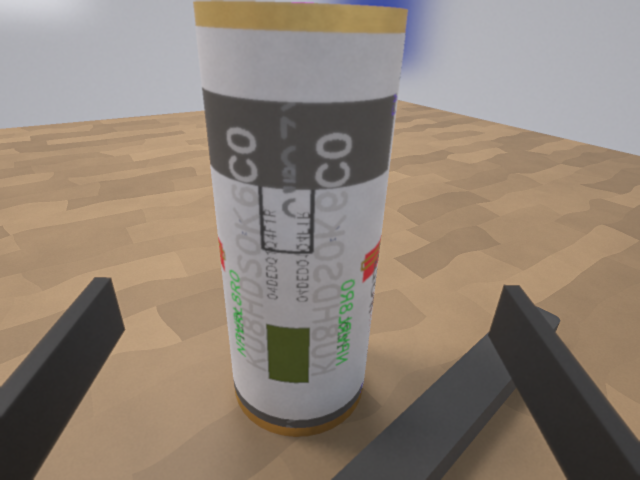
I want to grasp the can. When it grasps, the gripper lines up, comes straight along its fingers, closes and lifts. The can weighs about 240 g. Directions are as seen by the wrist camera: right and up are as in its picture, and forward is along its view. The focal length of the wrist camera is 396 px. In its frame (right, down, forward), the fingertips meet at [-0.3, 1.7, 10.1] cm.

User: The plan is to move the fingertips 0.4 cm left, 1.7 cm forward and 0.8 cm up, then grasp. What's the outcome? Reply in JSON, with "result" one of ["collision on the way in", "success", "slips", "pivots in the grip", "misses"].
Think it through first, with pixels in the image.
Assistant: Open fingertips: [134, 266] and [455, 272]
Their height above the table: 6.6 cm
Way in: clear.
The fingers overlap it by 1.0 cm from their tips.
They meet a corner or a slope.
That's too steep for friction to hold.
Answer: {"result": "slips"}

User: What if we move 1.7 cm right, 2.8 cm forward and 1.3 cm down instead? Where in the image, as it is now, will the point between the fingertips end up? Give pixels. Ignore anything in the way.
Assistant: [363, 331]

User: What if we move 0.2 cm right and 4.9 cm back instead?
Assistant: [313, 369]
